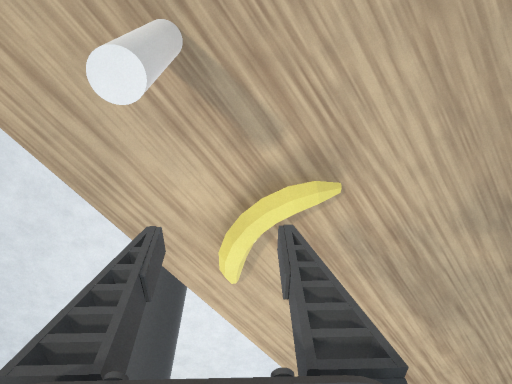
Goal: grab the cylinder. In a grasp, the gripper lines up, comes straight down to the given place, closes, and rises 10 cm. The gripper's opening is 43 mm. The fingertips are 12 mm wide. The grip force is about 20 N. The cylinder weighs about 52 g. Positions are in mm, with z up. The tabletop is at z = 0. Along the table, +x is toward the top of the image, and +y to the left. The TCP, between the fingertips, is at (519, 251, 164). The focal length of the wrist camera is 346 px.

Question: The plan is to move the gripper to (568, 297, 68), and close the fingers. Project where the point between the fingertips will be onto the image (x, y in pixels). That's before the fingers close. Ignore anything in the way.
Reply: (140, 53)

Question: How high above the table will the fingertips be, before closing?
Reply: 68 mm

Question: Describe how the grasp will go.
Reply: It's held firmly, and lifts cleanly.
